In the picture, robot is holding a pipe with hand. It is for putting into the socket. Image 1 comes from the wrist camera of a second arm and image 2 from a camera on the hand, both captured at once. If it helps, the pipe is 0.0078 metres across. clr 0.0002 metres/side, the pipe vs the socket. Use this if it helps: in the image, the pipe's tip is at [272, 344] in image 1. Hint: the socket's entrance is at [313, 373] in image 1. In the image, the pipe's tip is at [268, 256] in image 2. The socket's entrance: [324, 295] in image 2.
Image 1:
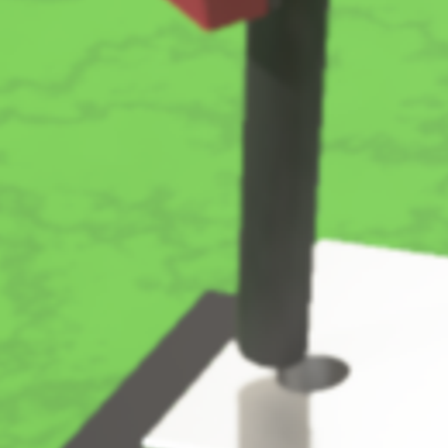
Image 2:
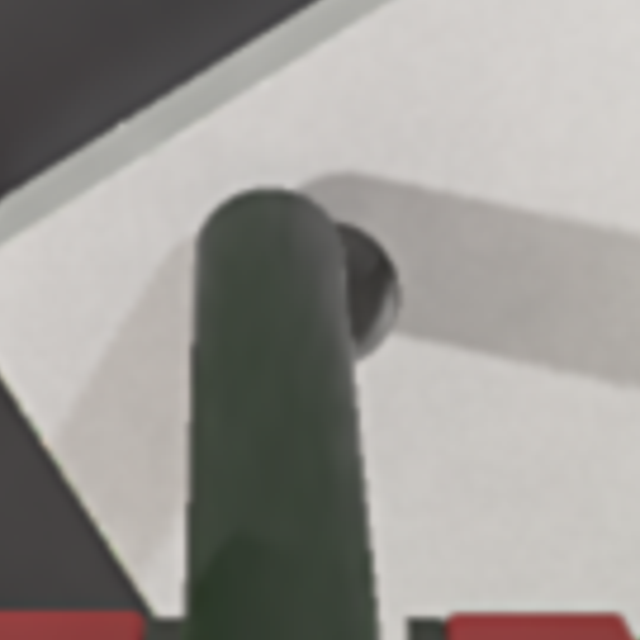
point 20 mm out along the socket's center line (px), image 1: [292, 203]
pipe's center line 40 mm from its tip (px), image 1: [287, 27]
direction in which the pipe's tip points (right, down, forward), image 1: [-0.15, 0.64, 0.75]
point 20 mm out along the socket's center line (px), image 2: [332, 368]
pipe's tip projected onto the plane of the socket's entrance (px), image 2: [268, 246]
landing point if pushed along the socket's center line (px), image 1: [276, 373]

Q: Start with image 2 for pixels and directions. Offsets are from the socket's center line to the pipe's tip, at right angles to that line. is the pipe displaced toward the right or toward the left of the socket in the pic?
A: toward the left

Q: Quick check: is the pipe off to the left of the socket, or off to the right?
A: It's off to the left.

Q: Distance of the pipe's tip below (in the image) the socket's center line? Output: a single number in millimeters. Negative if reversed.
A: -2.7

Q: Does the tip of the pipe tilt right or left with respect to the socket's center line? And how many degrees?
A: left, 1°

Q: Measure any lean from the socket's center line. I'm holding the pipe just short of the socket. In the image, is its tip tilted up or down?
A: Up

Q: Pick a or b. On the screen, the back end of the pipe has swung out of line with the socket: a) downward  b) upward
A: a
